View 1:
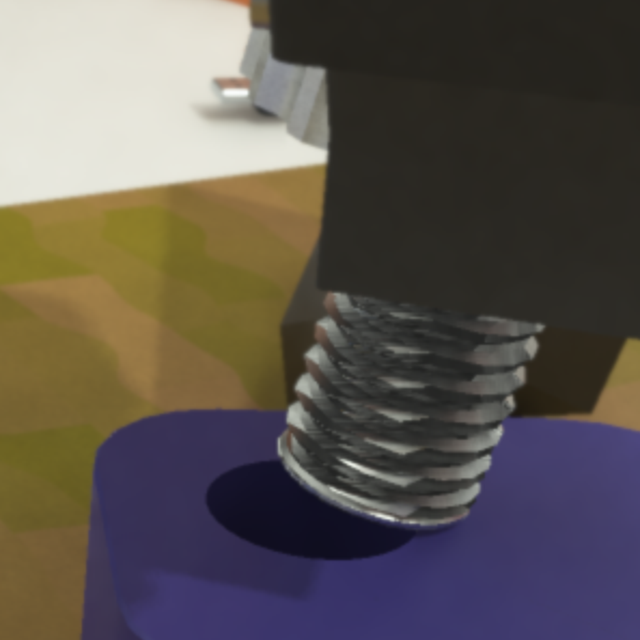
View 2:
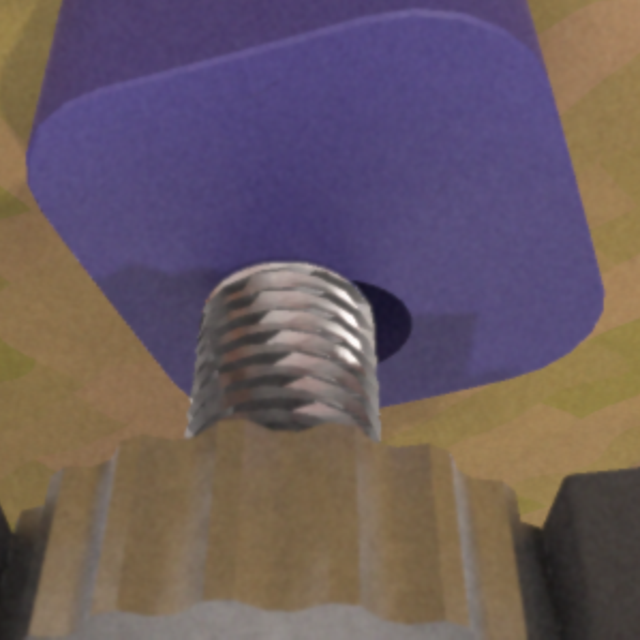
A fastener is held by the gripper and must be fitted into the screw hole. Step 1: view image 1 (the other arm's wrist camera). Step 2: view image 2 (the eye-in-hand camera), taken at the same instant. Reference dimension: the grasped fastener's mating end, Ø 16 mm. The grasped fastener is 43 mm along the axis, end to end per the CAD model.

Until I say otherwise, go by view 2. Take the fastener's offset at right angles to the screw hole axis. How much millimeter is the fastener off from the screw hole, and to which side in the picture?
4 mm to the left
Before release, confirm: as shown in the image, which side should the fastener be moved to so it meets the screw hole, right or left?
Right
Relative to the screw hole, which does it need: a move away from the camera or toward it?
away
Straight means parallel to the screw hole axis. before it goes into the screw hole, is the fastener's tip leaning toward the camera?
no
